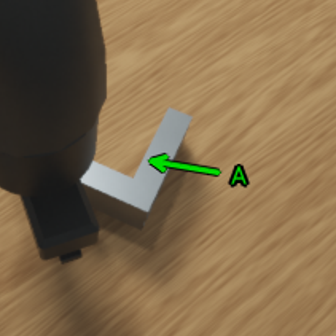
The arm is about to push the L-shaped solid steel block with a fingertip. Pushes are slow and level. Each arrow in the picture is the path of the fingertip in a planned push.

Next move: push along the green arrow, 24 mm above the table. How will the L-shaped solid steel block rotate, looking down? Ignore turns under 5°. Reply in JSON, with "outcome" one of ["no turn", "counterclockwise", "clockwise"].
{"outcome": "counterclockwise"}
